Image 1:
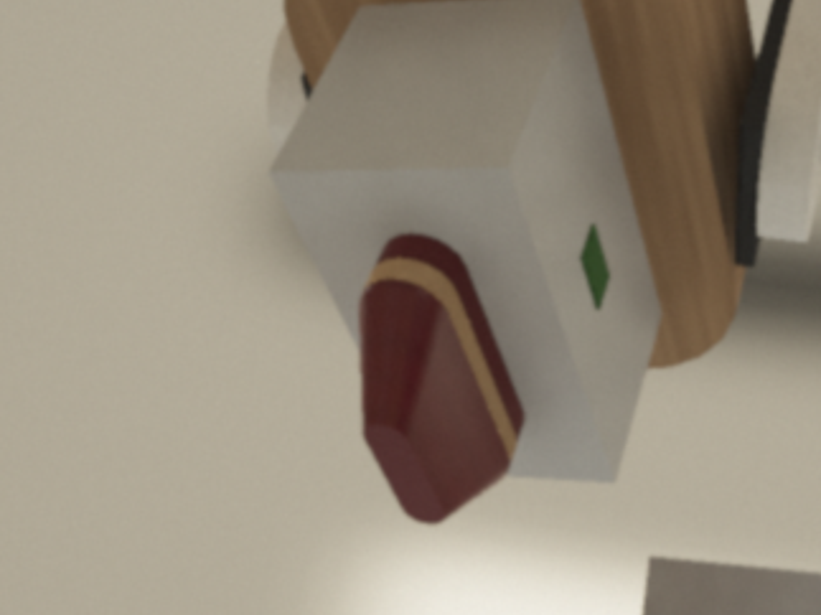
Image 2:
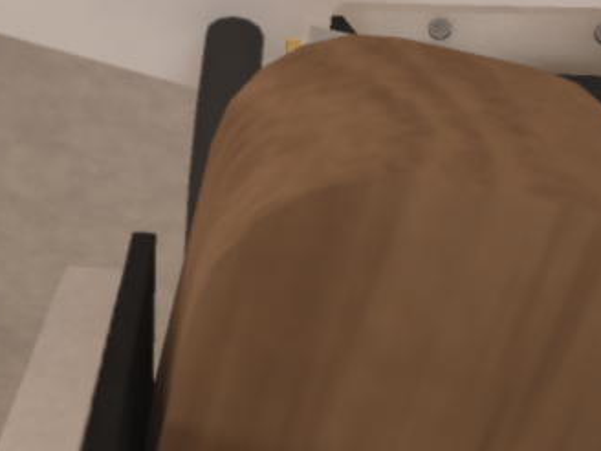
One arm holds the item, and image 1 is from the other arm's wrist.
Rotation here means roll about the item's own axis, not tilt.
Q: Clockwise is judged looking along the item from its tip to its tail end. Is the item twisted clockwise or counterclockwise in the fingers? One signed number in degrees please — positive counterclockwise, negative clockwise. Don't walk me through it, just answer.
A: 10
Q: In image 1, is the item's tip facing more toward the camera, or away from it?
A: Toward
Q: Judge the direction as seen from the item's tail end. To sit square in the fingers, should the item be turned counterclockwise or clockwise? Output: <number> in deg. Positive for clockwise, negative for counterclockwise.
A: -10
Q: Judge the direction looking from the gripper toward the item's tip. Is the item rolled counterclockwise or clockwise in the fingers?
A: Clockwise
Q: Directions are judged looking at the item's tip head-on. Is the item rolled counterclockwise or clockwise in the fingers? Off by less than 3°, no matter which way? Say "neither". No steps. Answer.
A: Counterclockwise
